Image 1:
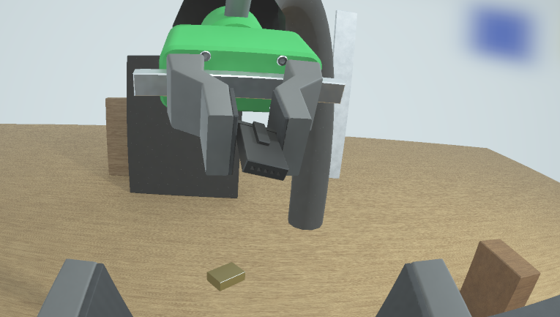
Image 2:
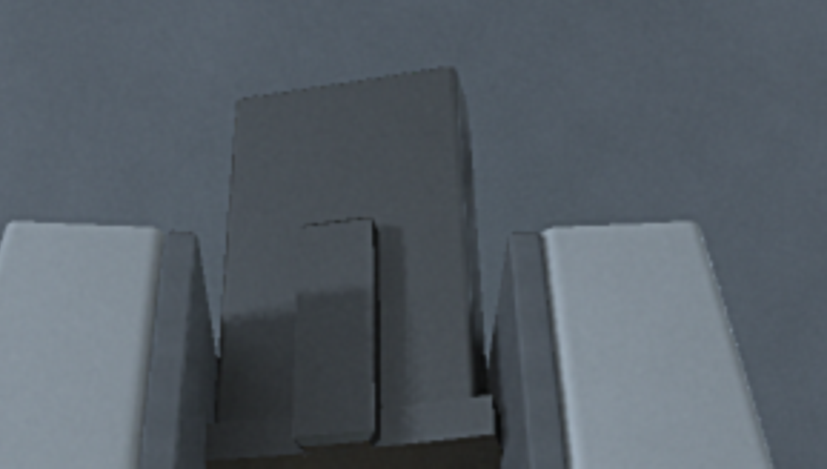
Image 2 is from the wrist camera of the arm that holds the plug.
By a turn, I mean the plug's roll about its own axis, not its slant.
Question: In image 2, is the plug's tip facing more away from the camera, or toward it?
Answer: Away
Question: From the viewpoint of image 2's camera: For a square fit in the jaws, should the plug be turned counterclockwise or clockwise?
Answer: Clockwise
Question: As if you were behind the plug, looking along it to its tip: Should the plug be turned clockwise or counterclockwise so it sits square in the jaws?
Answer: Clockwise
